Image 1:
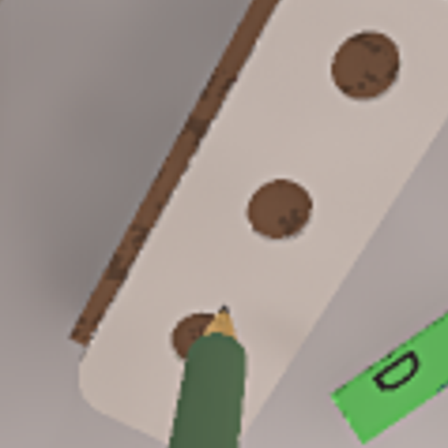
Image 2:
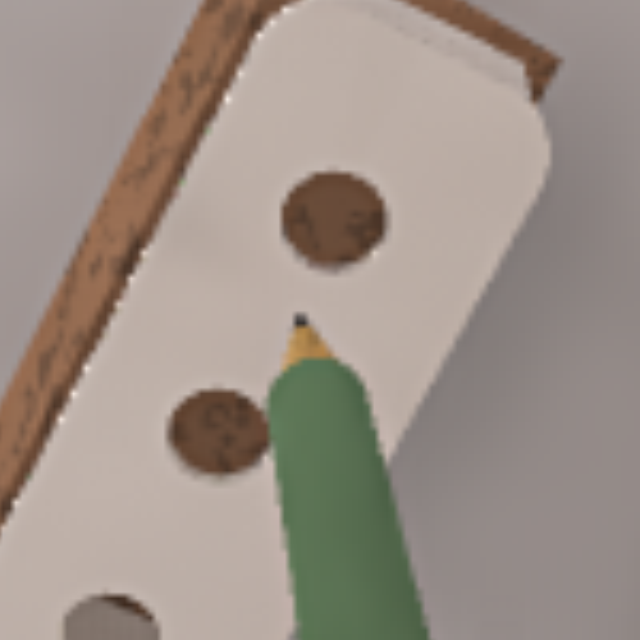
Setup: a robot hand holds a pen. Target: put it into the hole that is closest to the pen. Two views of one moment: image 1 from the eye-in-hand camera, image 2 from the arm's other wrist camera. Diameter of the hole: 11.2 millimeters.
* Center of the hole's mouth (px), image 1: (202, 341)
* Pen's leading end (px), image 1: (224, 307)
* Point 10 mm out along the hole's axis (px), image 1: (204, 364)
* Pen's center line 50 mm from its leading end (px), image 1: (204, 440)
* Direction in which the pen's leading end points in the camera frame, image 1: [0.12, -0.46, 0.88]
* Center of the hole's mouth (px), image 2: (334, 222)
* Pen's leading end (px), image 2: (300, 319)
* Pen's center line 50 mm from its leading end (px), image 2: (343, 535)
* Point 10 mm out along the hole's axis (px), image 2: (332, 253)
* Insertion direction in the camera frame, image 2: [0.00, -0.29, 0.96]
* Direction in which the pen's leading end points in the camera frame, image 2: [-0.10, -0.30, 0.95]
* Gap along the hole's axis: 0.53 cm
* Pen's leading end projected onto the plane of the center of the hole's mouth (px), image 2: (302, 301)
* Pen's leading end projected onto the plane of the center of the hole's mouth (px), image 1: (223, 296)

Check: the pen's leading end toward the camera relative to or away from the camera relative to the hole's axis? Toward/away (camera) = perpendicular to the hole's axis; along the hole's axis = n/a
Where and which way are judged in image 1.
Toward

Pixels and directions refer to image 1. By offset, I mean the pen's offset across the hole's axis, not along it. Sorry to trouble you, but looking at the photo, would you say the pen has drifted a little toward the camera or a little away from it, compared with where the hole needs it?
toward

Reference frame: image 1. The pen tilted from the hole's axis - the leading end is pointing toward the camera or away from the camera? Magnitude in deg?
Away, 1 degree

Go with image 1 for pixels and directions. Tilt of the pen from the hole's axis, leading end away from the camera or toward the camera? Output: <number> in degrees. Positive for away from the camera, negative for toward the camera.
1

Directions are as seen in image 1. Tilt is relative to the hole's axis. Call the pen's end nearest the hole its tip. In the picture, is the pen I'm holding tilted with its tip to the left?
No

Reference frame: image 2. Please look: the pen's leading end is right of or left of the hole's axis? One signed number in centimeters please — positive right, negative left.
-0.26

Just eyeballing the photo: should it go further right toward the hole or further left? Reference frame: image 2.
It should go further right.
